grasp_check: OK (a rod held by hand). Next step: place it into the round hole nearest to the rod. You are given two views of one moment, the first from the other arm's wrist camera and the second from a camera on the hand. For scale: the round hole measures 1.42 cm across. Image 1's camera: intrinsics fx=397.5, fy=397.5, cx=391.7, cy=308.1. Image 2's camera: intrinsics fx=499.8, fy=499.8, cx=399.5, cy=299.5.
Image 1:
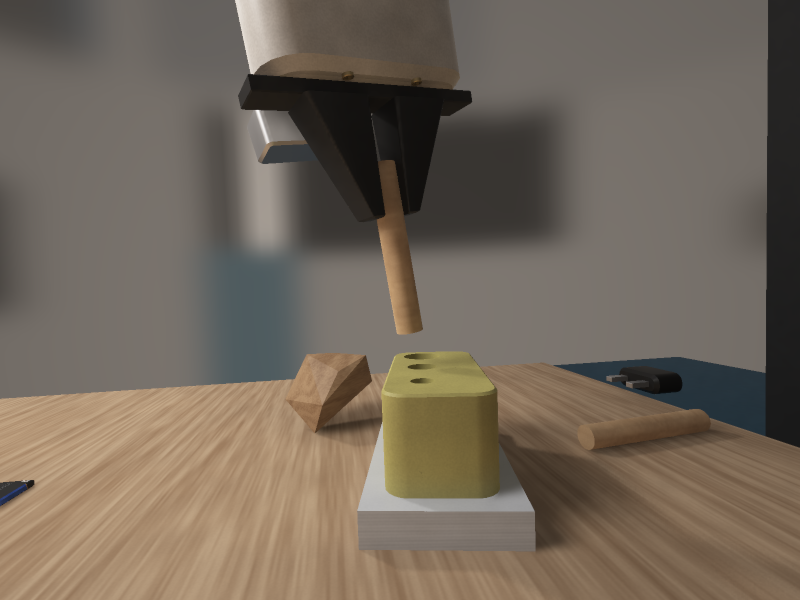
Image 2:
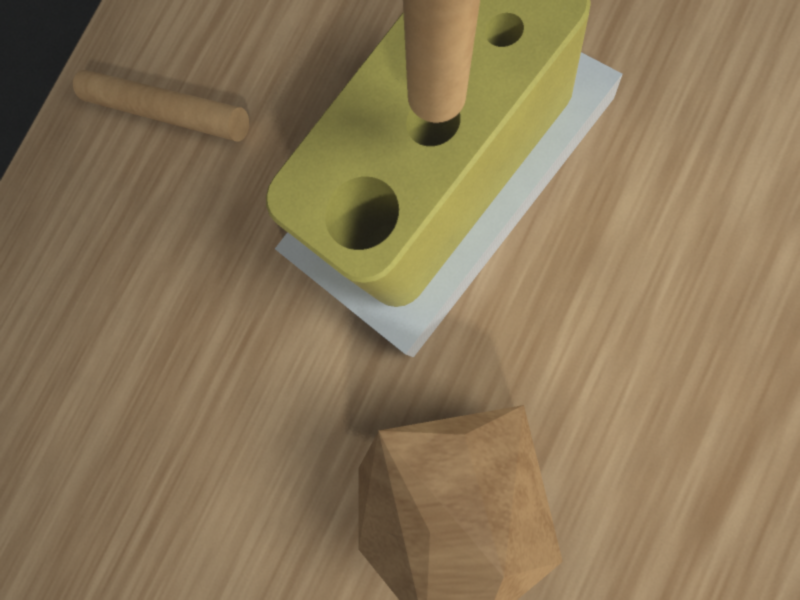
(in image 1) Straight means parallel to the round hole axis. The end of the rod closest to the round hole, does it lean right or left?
It leans right.

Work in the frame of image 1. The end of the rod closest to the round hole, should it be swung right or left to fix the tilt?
It should be swung left.

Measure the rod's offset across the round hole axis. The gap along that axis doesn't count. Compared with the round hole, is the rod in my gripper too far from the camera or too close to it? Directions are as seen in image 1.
It's too far from the camera.

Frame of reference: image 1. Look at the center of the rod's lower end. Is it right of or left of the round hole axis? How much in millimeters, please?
left, 5.3 mm

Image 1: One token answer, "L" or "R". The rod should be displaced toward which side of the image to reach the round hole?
R

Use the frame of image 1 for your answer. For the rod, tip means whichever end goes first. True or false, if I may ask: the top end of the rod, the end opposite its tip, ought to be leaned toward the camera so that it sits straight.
False

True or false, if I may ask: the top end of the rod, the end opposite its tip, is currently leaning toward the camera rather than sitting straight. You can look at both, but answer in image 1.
True
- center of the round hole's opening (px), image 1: [421, 366]
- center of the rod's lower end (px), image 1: [409, 331]
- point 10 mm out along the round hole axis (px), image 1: [421, 346]
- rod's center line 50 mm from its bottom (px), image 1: [392, 228]
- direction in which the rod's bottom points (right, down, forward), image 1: [0.17, 0.97, 0.14]
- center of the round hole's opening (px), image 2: [433, 121]
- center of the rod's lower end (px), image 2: [436, 95]
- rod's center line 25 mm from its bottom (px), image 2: [440, 11]
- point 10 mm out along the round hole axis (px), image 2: [426, 99]
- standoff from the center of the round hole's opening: 17.4 mm
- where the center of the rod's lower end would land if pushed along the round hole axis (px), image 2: [446, 134]
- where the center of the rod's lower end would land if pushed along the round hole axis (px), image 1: [411, 366]
